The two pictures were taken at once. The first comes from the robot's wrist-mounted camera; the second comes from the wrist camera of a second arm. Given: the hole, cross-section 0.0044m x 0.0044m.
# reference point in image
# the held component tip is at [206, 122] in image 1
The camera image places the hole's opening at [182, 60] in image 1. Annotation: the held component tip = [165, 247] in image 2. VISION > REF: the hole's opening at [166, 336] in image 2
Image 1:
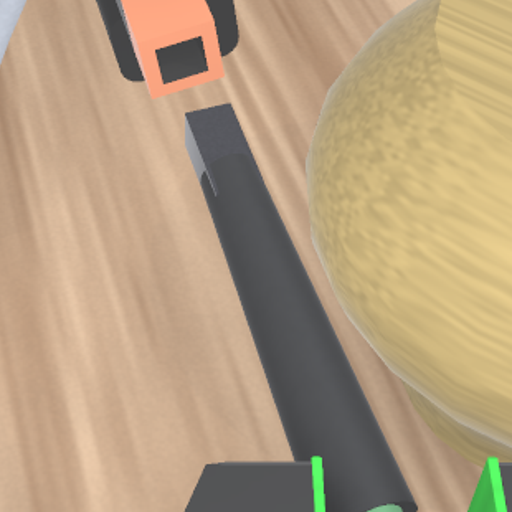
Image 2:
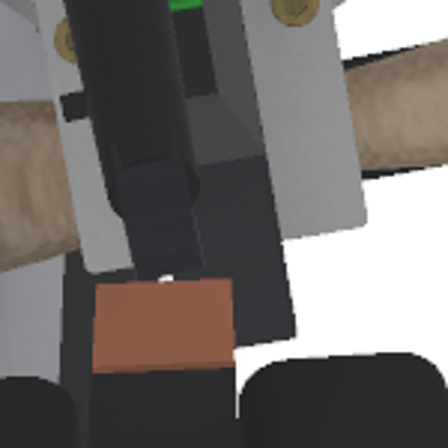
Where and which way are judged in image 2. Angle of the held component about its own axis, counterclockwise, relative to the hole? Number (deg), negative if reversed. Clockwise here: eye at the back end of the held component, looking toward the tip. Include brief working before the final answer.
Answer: Across its tip, its midline runs from [130, 255] to [199, 240]
Matched to the hole, that would run from [129, 251] to [200, 244]
So it's rolled about 8° clockwise
Answer: -8

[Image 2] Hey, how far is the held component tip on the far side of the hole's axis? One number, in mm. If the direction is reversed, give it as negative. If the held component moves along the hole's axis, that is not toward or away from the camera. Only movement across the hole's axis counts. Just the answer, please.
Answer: 0.0

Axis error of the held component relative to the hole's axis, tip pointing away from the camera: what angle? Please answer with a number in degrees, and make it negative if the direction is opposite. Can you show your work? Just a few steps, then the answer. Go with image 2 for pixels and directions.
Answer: Tip at [165, 247]
30 mm back along its center line: [117, 3]
If it were straight, that would be at [165, 5]
The difference has a component of 3.4 px closer to the camera
At about 12.4 px/mm, that's 3.4 / 12.4 = 0.3 mm
Its back end leans asin(0.3 / 30) = 1° that way, so its tip points farther from the camera
Answer: 1
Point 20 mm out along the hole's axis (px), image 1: [247, 221]
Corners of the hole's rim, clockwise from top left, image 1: [154, 50], [201, 35], [208, 70], [163, 84]
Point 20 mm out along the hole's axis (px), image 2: [166, 139]
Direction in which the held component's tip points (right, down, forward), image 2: [0.15, 0.40, -0.90]
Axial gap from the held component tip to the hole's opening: 8.3 mm
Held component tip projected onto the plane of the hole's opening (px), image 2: [165, 337]
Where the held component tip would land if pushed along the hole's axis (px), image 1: [182, 61]
